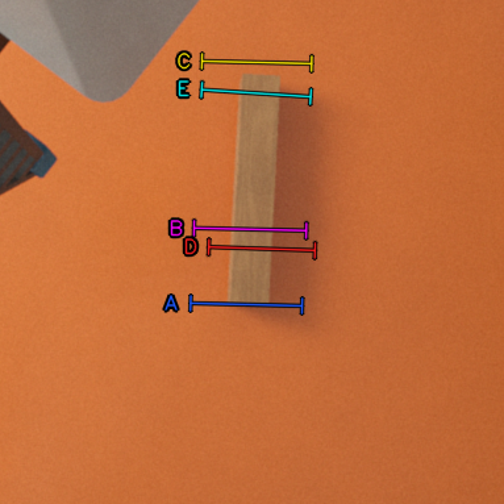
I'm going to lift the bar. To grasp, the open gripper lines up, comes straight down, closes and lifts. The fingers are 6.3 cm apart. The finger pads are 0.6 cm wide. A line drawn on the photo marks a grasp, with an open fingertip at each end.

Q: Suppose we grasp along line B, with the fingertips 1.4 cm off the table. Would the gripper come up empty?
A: No
